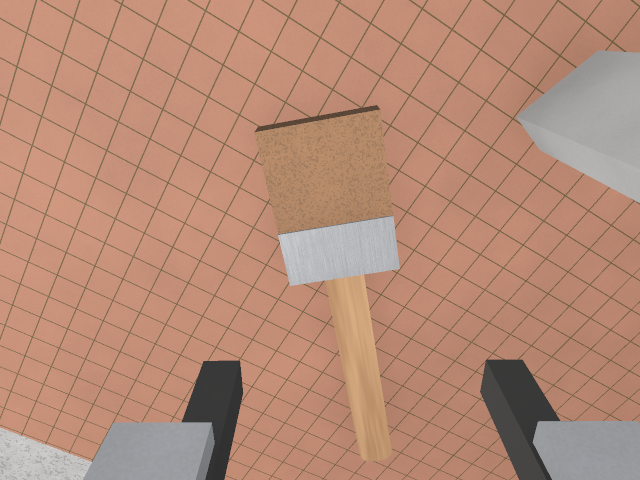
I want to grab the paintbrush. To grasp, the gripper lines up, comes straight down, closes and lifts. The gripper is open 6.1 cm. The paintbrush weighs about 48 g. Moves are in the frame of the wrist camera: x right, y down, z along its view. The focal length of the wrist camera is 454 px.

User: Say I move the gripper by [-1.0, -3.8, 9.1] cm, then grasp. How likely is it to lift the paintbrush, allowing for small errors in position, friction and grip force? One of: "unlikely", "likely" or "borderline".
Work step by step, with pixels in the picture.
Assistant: Open fingertips: [254, 231] and [388, 230]
Their height above the table: 0.5 cm
Way in: a finger hits the paintbrush at [396, 246].
Answer: unlikely

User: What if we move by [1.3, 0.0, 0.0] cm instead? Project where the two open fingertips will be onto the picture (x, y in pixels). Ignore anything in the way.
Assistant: [293, 373] and [532, 372]
